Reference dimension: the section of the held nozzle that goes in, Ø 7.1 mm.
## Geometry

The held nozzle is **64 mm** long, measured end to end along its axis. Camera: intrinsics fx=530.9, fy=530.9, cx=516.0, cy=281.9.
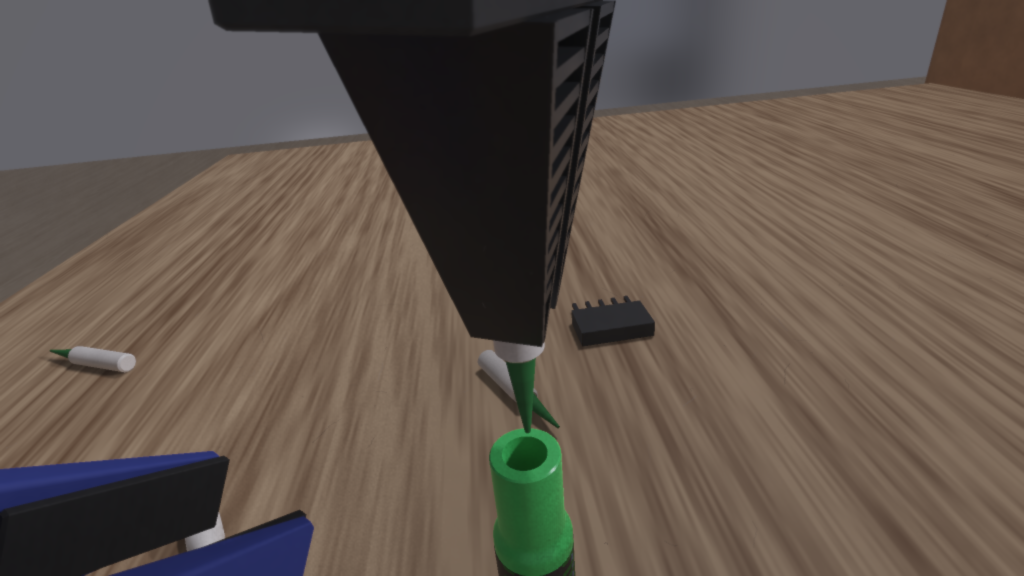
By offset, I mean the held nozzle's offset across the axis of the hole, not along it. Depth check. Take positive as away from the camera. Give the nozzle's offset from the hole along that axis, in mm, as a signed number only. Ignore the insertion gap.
-1.2
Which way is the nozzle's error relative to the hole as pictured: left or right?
Right
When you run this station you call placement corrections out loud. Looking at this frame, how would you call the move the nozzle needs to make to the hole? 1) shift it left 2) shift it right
1
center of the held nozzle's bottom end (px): (527, 431)
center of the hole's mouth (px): (524, 453)
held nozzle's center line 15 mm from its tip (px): (522, 379)
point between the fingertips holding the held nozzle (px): (516, 318)
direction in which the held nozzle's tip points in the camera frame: [0.09, 0.88, 0.47]
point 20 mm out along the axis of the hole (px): (518, 387)
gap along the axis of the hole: 0.79 cm
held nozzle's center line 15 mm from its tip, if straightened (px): (522, 379)
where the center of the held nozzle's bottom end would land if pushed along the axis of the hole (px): (530, 456)
